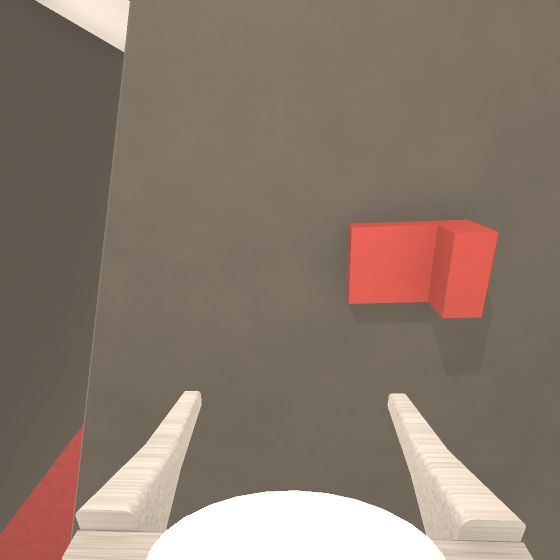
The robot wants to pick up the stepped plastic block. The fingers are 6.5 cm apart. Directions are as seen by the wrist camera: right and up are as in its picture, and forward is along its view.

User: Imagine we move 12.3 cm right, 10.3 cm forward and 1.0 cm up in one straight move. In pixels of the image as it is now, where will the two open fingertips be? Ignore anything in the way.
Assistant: (423, 327) and (523, 328)

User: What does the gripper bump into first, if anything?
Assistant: Nothing

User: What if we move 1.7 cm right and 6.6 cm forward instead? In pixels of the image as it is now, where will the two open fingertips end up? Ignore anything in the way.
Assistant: (259, 355) and (378, 356)

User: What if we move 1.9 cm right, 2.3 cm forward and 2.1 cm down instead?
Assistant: (260, 427) and (417, 430)

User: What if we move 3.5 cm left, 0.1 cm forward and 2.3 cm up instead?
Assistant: (104, 330) and (287, 331)

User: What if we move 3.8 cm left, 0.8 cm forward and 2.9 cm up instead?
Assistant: (104, 312) and (278, 313)

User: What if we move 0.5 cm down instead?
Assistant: (201, 412) and (388, 415)
